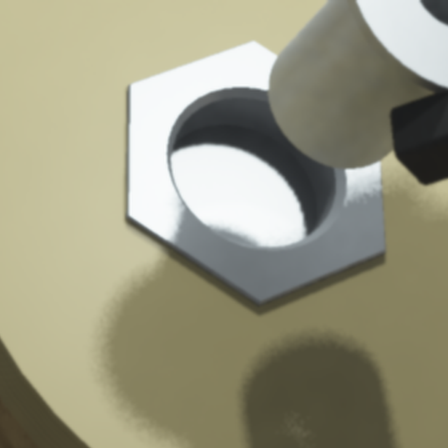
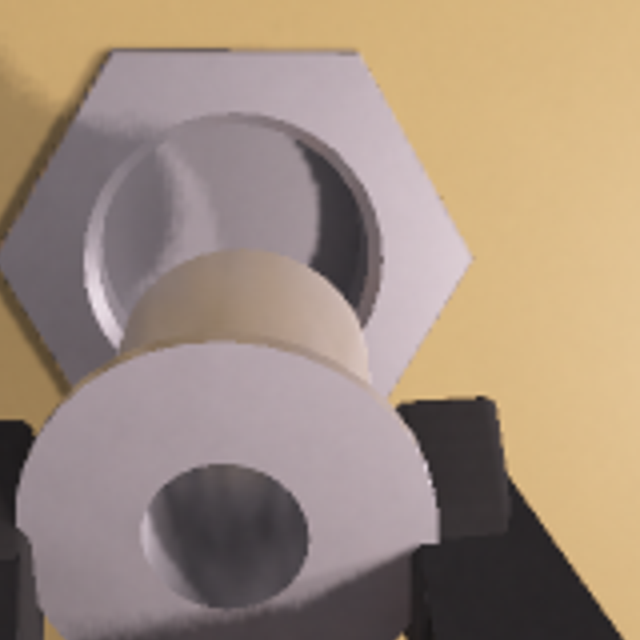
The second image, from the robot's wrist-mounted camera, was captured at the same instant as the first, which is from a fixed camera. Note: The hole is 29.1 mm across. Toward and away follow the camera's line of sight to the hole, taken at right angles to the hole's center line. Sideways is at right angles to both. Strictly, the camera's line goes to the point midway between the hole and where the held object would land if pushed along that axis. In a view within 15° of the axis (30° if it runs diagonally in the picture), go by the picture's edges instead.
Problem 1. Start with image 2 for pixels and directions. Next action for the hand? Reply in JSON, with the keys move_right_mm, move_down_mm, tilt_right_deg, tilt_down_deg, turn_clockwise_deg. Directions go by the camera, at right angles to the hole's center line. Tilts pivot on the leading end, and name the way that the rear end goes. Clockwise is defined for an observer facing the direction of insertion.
{"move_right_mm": -0.2, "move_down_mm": -5.5, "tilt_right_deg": 4, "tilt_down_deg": -6, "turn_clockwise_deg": 0}
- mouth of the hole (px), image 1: (257, 166)
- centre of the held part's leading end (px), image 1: (335, 101)
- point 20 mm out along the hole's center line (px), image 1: (300, 101)
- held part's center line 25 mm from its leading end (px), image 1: (420, 20)
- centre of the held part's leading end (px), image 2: (243, 366)
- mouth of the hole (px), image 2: (234, 261)
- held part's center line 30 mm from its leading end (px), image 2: (227, 517)
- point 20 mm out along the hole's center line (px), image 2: (240, 307)
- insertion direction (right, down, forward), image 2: [-0.09, -0.13, 0.99]
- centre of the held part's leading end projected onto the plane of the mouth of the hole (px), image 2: (236, 311)
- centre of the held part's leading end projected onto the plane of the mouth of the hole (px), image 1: (288, 169)
